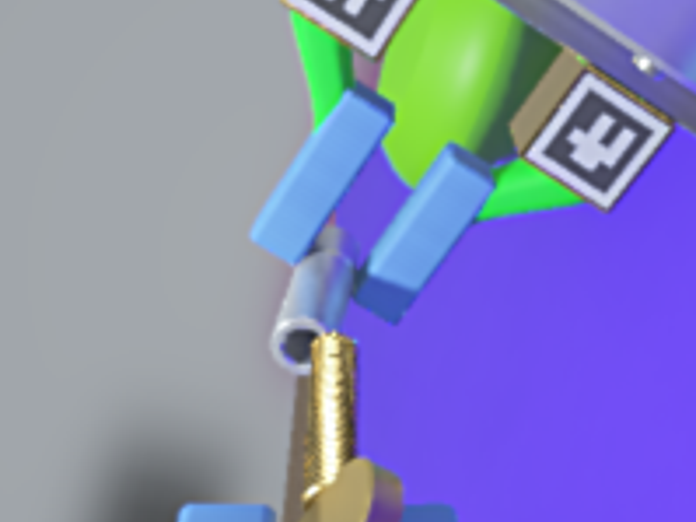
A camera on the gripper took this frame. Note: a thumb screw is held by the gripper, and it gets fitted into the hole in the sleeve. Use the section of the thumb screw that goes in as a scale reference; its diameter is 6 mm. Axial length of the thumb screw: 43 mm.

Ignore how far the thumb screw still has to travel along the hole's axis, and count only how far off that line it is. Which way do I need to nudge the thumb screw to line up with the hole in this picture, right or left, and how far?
Left, 4 mm

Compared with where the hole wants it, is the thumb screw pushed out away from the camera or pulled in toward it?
Pulled in

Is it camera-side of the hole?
Yes.

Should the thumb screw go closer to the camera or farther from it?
Farther

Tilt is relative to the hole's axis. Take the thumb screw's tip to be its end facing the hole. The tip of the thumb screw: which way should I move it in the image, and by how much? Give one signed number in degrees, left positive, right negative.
-6°
